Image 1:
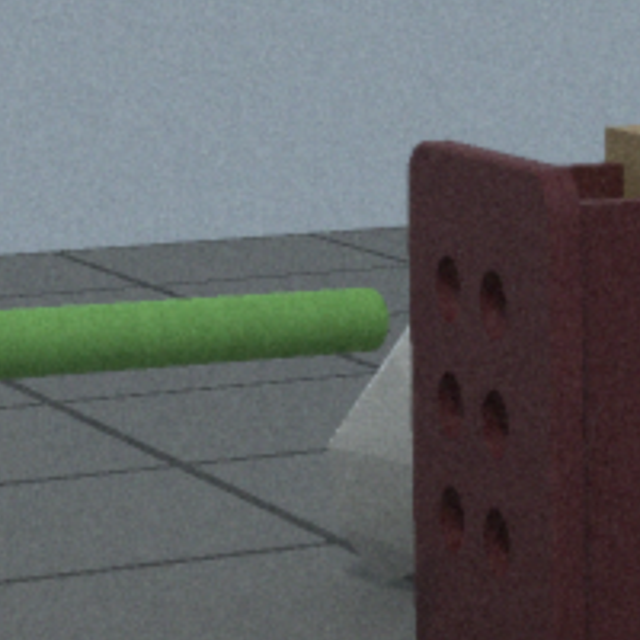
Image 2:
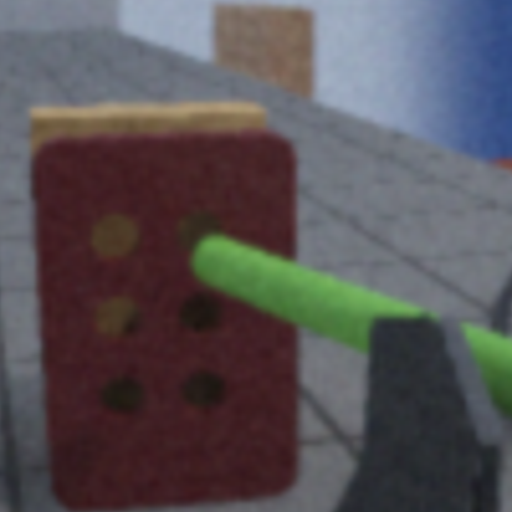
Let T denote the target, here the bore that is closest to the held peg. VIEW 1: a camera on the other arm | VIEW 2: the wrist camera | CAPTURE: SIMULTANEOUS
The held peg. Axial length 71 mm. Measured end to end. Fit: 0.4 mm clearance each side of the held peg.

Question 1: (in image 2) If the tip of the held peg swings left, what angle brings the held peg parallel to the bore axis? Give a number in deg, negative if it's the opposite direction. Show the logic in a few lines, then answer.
Tip at (213, 260)
50 mm back along its center line: (434, 348)
If it were straight, that would be at (298, 393)
The difference has a component of 141.8 px right
At about 10.52 px/mm, that's 141.8 / 10.52 = 13.5 mm
Its rear end leans asin(13.5 / 50) = 16° that way, so its tip points left
Answer: -16
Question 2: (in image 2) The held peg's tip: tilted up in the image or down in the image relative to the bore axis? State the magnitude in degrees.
3° down
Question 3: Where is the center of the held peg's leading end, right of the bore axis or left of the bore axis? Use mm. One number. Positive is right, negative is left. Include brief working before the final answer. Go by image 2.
Tip at (213, 260), bore at (199, 234)
Gap along the axis ≈ 12.7 mm
Pushed straight in, it lands at (200, 238)
Its miss has a component of 0.2 px right
Scale that way ≈ 6.97 px/mm
Offset = 0.2 / 6.97 = 0.0 mm
Answer: 0.0
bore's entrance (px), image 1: (493, 304)
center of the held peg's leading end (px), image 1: (372, 319)
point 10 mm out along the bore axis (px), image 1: (398, 311)
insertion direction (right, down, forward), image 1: [0.90, -0.07, 0.43]
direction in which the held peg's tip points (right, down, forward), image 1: [0.75, -0.06, 0.66]
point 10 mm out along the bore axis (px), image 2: (210, 251)
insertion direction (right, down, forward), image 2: [-0.23, -0.11, 0.97]
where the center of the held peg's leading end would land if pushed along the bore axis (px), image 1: (493, 310)
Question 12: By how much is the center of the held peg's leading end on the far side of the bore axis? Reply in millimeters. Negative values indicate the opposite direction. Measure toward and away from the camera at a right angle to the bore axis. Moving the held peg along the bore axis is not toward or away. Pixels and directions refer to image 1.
0.1
